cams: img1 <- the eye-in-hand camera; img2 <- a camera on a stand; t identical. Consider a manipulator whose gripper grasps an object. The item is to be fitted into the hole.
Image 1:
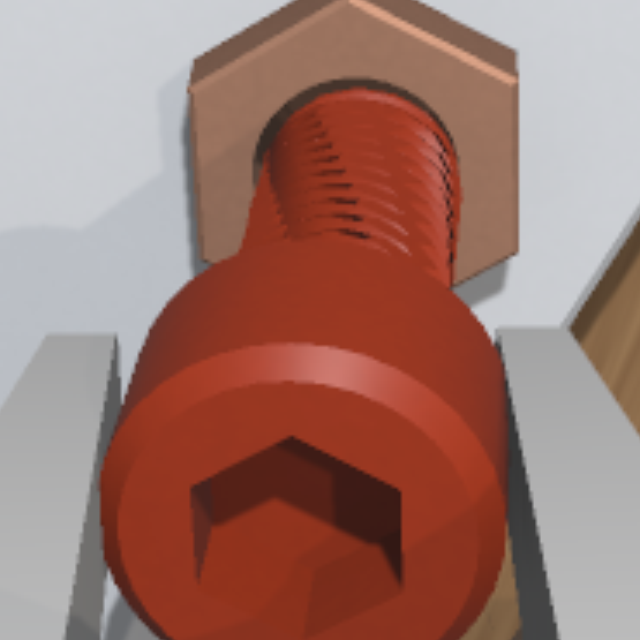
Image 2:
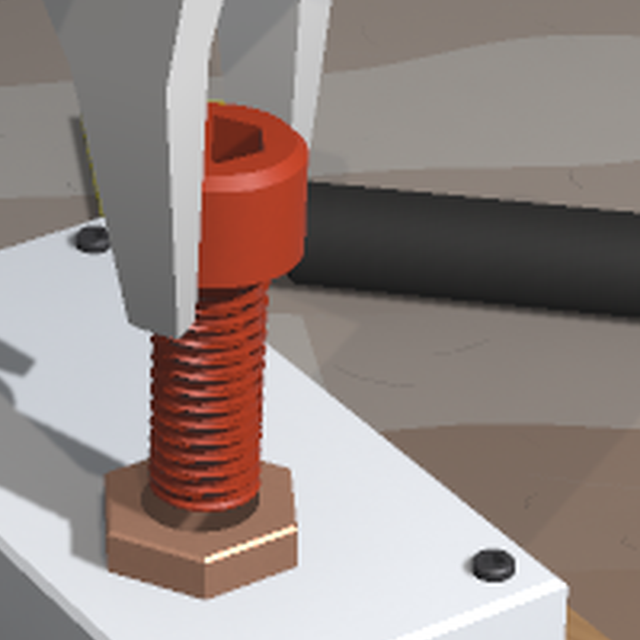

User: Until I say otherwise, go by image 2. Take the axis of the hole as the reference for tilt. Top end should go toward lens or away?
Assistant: toward

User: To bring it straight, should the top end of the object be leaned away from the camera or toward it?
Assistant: Lean it 3 degrees toward the camera.

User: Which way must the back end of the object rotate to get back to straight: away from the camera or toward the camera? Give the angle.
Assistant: Toward the camera, 3°

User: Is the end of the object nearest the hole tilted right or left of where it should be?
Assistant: left

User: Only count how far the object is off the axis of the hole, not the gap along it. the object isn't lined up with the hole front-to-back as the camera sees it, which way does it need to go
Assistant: back, away from the camera

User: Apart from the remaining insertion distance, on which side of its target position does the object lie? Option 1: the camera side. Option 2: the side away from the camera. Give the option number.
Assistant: 1
